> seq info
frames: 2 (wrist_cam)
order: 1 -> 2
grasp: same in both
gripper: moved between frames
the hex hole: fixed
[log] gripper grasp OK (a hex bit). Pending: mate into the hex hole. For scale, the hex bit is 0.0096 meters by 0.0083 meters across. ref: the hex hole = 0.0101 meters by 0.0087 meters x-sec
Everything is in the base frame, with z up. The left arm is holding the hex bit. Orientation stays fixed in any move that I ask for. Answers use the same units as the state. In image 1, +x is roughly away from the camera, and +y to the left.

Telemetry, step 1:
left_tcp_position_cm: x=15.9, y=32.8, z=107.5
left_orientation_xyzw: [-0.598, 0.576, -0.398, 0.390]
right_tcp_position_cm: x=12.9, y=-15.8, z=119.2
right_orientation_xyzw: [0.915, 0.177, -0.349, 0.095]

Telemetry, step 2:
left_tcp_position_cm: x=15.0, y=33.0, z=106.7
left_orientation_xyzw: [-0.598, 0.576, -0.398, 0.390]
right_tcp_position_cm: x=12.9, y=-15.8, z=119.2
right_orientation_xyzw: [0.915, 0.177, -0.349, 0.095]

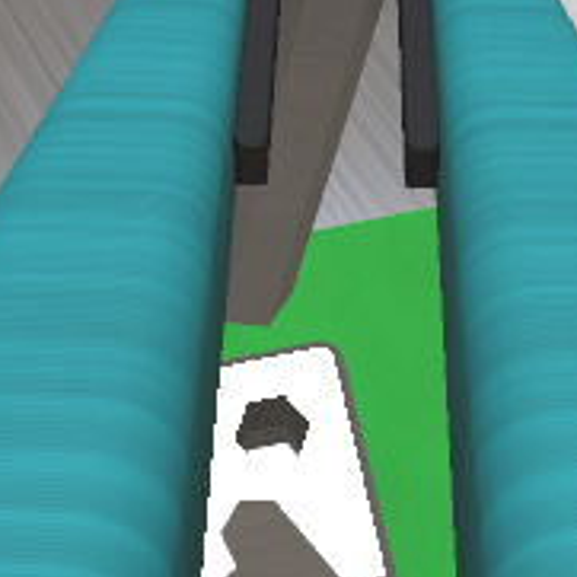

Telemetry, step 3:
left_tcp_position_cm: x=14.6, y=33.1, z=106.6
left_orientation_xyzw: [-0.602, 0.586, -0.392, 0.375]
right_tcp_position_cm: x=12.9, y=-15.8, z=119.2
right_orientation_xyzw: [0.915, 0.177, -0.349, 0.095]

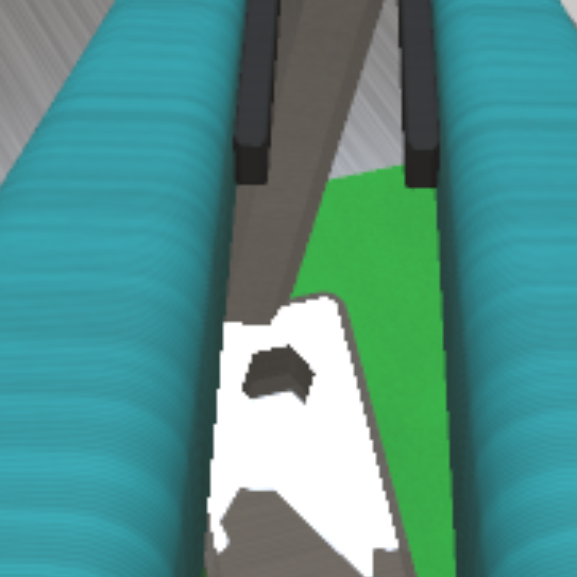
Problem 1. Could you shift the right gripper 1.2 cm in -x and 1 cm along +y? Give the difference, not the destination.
x=-1.2, y=1.0, z=0.0
